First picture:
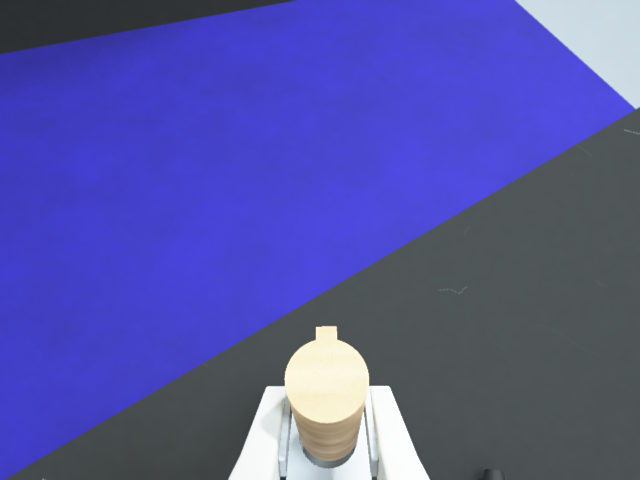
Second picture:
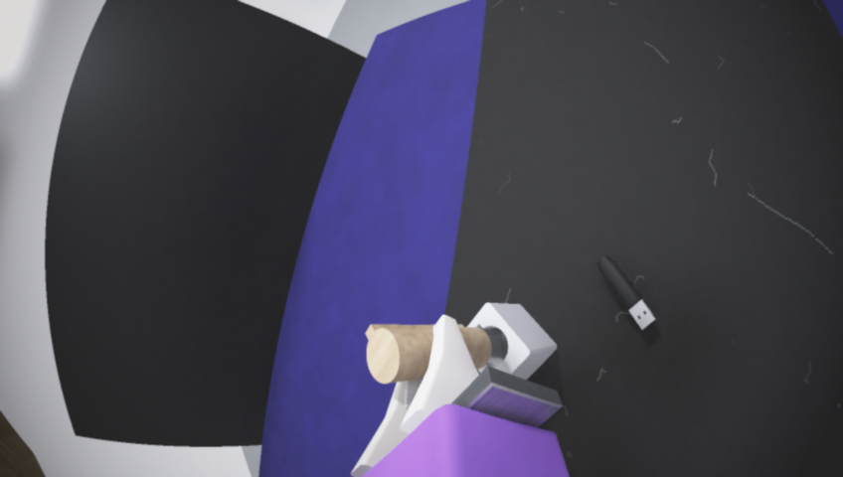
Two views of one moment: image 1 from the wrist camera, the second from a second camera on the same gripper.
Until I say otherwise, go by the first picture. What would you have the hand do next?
It's lined up and straight, so slide it straight in.
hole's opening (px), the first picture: [328, 436]
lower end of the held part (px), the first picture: [328, 427]
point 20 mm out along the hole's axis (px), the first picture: [328, 423]
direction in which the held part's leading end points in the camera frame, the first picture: [0.03, 0.57, 0.82]
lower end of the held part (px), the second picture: [474, 348]
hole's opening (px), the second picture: [490, 346]
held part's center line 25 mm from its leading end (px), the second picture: [437, 352]
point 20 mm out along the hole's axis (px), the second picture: [466, 349]
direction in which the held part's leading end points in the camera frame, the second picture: [0.74, 0.17, 0.65]
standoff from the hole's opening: 14 mm
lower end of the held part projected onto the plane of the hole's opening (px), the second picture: [490, 346]
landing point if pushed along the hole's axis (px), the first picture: [328, 436]
